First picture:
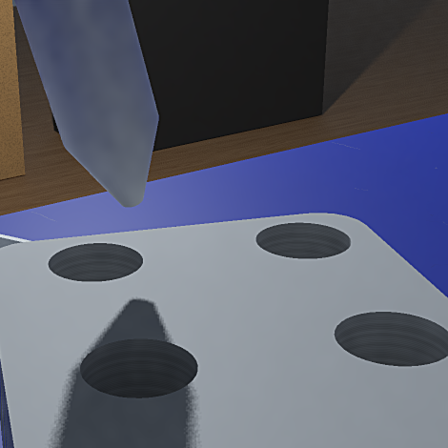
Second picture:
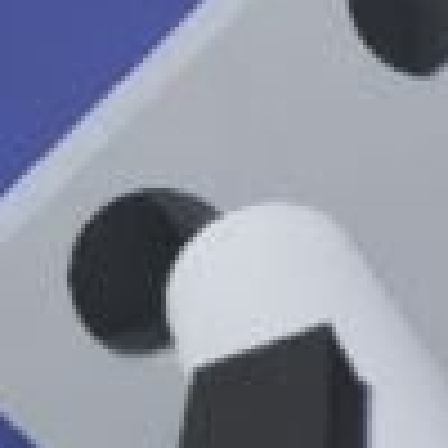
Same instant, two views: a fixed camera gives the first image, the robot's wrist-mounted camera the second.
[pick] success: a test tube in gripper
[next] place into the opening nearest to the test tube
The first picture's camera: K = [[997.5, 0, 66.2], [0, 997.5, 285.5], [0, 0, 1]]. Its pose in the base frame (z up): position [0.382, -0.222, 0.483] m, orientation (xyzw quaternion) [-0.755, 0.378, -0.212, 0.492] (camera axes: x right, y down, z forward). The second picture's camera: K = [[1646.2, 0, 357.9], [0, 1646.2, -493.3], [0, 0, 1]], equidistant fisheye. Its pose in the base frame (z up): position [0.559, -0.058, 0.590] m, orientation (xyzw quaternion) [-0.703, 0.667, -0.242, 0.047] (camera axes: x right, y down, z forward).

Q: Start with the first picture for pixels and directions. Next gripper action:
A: Tilt the test tube's tail end 13 deg right and 13 deg away from the camera, pivoting on its tip. Shift the test tube 8.8 mm left. Then push it straight in.
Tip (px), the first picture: (132, 200)
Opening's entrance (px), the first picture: (95, 261)
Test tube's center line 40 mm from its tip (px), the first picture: (83, 41)
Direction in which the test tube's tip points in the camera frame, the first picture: [0.28, 0.75, 0.59]
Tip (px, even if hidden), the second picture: (242, 237)
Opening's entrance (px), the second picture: (159, 276)
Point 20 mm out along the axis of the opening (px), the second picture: (189, 287)
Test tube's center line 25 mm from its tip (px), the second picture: (281, 321)
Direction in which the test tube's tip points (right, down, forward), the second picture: [-0.22, 0.09, 0.97]
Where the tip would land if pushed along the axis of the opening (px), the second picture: (216, 233)
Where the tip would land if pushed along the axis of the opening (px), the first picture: (133, 260)
